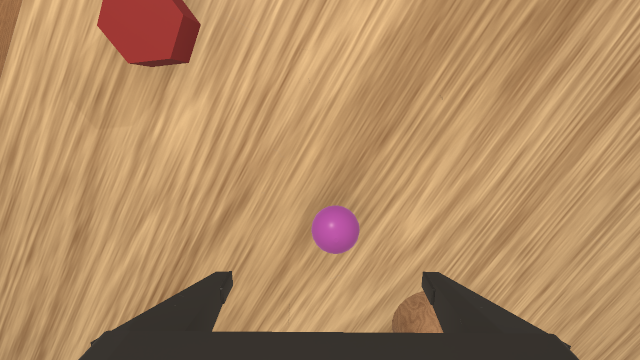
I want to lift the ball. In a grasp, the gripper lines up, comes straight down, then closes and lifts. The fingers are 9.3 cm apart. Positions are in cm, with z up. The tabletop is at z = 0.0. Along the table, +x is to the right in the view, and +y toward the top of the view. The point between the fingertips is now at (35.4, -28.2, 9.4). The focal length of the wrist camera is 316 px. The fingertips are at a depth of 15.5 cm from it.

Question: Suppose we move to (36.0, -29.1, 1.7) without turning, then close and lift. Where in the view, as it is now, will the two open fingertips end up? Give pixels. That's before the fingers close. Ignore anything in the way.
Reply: (271, 230) and (398, 230)

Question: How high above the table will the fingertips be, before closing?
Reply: 1.7 cm

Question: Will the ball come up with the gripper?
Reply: Yes

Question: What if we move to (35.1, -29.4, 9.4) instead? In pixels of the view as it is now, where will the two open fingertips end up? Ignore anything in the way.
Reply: (228, 298) and (413, 299)

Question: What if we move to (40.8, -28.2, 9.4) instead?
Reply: (340, 279) and (532, 279)
